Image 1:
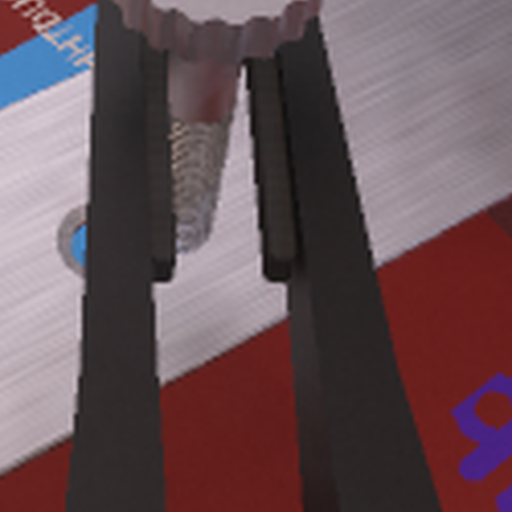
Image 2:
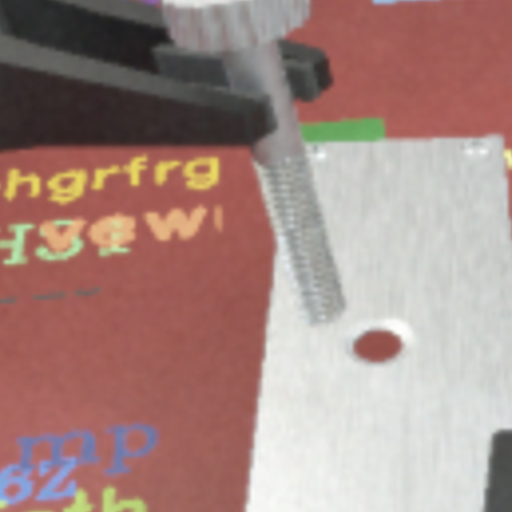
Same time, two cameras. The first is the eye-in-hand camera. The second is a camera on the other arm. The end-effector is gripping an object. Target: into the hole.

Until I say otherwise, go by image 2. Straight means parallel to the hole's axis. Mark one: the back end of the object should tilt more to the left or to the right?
right

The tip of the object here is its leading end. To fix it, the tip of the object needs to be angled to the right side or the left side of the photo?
It needs to be angled to the left side.

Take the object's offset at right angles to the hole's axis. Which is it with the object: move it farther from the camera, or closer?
Move it farther from the camera, 3 mm.

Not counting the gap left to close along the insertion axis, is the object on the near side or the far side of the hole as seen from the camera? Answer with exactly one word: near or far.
near

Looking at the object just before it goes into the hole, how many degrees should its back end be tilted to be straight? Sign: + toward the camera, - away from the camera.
+7.2°

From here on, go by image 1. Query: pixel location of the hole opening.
(107, 241)

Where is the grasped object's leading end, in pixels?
(177, 223)

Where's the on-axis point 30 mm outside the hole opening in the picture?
(123, 72)

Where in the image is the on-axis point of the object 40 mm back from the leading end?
(207, 22)

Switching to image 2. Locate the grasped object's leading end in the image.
(323, 311)

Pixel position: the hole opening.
(378, 341)

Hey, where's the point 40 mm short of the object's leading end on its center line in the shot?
(257, 76)

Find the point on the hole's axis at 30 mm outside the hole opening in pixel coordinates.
(361, 193)

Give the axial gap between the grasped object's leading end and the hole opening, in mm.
10 mm

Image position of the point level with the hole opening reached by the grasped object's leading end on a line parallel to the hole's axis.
(330, 358)

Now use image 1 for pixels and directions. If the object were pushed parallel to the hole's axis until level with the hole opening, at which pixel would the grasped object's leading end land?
(169, 275)
